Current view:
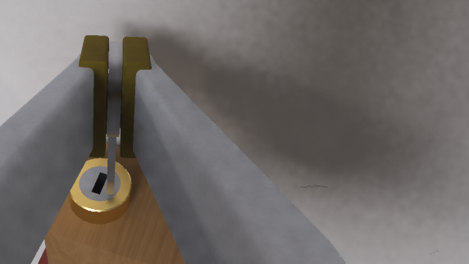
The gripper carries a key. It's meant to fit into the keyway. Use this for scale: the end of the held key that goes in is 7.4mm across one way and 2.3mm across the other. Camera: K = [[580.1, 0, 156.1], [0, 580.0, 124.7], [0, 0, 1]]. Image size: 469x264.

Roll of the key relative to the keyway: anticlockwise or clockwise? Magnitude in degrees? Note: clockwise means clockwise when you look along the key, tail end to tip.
Anticlockwise, 18 degrees

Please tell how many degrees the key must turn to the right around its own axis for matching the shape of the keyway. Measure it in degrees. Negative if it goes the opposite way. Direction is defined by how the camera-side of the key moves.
-18

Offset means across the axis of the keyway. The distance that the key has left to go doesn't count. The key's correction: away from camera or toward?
Away from the camera.

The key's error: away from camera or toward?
Toward the camera.

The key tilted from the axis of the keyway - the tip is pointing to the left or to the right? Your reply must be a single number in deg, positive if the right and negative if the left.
-1

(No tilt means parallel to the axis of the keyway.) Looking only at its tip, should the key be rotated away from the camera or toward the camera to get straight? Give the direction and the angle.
Away from the camera, 3°

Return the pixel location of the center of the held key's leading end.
[110, 191]

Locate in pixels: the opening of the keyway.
[99, 183]

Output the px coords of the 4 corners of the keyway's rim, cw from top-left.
[100, 172], [108, 174], [99, 194], [91, 192]

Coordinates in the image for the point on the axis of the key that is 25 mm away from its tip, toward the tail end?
[112, 140]

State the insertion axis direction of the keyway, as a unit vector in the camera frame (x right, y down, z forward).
[-0.08, 0.62, 0.78]

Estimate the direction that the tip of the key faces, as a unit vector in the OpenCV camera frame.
[-0.08, 0.67, 0.74]

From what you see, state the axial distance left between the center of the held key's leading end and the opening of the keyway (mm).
2.5 mm

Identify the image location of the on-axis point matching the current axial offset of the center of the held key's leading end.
[99, 179]

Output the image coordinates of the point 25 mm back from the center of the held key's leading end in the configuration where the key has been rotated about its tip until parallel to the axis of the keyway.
[111, 143]

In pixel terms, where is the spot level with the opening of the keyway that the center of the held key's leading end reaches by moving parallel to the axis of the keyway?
[110, 195]
